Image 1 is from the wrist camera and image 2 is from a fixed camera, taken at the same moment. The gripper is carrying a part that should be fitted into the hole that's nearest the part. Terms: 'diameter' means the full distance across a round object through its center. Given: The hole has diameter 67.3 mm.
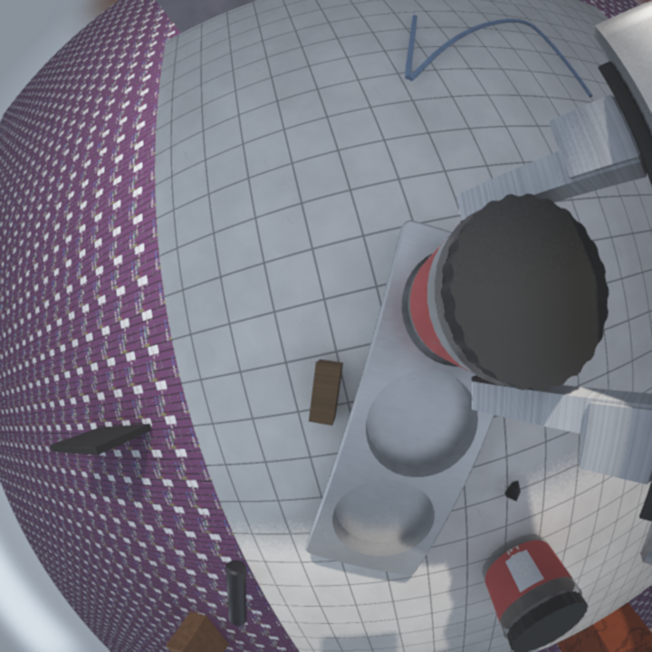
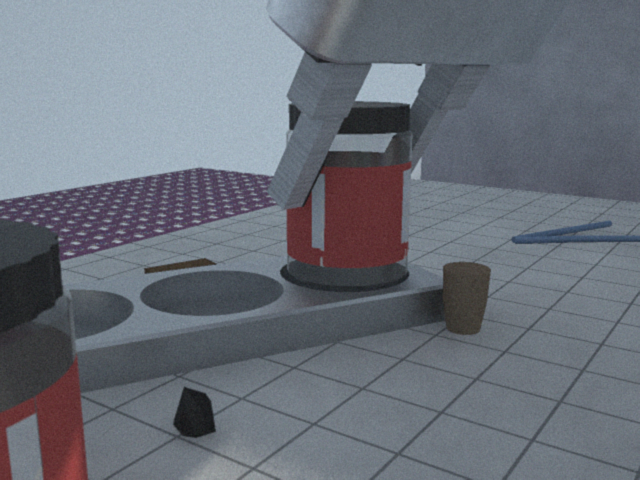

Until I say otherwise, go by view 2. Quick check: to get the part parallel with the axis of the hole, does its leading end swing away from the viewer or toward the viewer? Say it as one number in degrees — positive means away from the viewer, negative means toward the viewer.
0

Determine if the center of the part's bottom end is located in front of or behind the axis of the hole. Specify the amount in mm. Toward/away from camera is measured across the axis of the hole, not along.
0.0 mm

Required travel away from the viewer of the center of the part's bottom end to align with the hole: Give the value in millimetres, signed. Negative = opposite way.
0.0

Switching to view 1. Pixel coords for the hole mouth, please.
(459, 306)

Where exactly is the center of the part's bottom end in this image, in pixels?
(461, 304)

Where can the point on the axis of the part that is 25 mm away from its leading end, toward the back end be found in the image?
(476, 302)

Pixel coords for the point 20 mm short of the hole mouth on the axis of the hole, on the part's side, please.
(471, 304)

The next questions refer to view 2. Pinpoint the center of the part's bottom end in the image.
(347, 271)

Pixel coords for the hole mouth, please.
(344, 271)

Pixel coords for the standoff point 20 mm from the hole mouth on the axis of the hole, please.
(345, 234)

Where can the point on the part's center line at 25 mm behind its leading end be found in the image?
(347, 224)

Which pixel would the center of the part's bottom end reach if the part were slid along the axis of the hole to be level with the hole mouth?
(347, 271)

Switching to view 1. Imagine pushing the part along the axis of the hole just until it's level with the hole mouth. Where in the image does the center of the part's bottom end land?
(461, 304)

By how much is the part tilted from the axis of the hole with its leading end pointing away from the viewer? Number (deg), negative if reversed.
0
